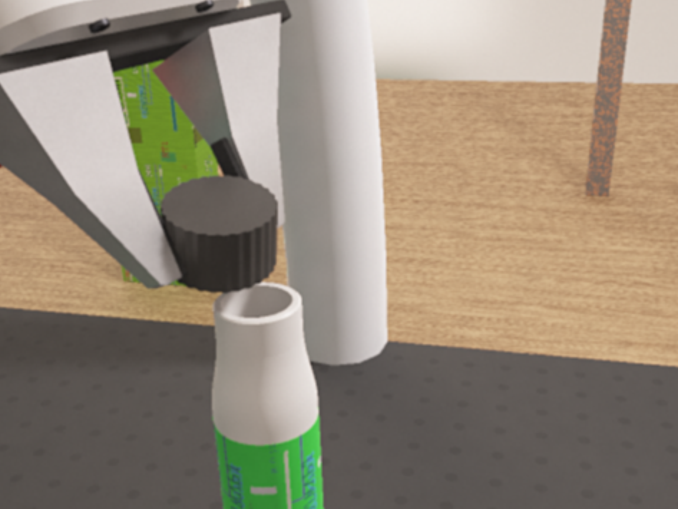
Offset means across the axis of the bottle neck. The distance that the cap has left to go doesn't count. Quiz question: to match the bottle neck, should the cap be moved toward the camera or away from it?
Toward it

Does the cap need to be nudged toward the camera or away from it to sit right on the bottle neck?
Toward it

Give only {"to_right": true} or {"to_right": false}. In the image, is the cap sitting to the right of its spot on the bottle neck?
{"to_right": false}

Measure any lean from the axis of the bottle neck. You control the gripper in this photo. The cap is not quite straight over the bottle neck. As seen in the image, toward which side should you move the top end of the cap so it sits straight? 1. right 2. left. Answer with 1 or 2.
2

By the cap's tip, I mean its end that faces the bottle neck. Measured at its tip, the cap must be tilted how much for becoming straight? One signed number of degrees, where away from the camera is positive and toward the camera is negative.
-11°

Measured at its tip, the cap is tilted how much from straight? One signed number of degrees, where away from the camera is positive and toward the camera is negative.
+11°

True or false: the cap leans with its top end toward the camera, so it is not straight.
True
